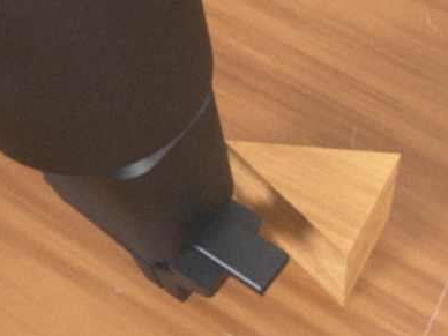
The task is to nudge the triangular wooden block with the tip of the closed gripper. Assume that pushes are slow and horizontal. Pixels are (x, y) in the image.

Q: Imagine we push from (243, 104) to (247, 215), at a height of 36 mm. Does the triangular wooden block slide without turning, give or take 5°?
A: No.
